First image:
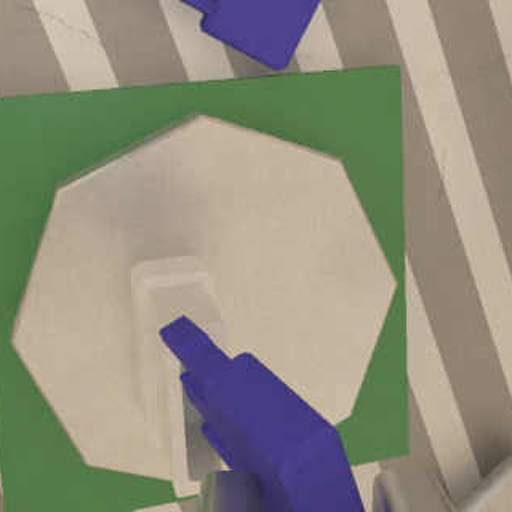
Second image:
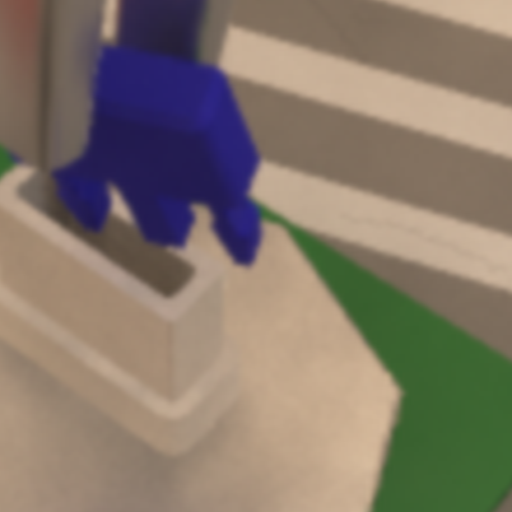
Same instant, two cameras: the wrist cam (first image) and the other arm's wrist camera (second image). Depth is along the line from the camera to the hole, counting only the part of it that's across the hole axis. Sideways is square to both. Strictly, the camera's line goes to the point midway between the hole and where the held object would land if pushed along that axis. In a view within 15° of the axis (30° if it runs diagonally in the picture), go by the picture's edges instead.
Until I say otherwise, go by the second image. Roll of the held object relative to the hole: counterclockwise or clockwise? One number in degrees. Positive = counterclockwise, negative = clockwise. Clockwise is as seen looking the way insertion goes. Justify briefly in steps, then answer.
Across its tip, its midline runs from (89, 211) to (258, 250)
Matched to the hole, that would run from (103, 188) to (244, 275)
So it's rolled about 18° counterclockwise
=> 18
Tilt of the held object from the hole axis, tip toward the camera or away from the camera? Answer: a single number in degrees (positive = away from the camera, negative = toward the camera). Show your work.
Tip at (172, 231)
30 mm back along its center line: (99, 91)
If it were straight, that would be at (170, 47)
The difference has a component of 33.9 px toward the camera
At about 7.93 px/mm, that's 33.9 / 7.93 = 4.3 mm
Its rear end leans asin(4.3 / 30) = 8° that way, so its tip points away from the camera
=> 8
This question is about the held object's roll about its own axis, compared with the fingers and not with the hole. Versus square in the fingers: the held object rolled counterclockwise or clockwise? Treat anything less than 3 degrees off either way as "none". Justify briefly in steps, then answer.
Across its tip, its midline runs from (89, 211) to (258, 250)
Square in the fingers, that would run from (105, 185) to (242, 278)
So it's rolled about 21° counterclockwise
=> Counterclockwise
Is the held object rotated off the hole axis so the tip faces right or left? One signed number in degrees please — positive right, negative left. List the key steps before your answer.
Tip at (172, 231)
30 mm back along its center line: (99, 91)
If it were straight, that would be at (170, 47)
The difference has a component of 72.5 px left
At about 10.44 px/mm, that's 72.5 / 10.44 = 6.9 mm
Its rear end leans asin(6.9 / 30) = 13° that way, so its tip points right
=> 13
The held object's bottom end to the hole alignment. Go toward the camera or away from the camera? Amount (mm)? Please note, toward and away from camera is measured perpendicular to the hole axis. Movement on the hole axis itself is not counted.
Away, 4.6 mm
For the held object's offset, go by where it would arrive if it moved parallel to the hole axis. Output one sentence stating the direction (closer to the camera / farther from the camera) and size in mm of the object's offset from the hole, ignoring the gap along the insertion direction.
The object is 4.6 mm closer to the camera.
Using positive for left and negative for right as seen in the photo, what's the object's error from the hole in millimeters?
-7.5 mm
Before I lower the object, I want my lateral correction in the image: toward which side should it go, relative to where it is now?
The left.
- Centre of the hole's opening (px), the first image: (200, 410)
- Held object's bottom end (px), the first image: (194, 377)
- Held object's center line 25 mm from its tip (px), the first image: (294, 486)
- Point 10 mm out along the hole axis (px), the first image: (215, 447)
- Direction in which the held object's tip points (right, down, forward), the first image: [-0.46, -0.19, 0.87]
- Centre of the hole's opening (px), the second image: (104, 230)
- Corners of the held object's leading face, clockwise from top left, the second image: (96, 195), (264, 232), (251, 268), (82, 228)
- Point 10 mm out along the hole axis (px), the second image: (100, 176)
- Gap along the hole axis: 5.9 mm
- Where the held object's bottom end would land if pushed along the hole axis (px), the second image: (172, 262)
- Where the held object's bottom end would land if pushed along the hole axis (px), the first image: (186, 358)
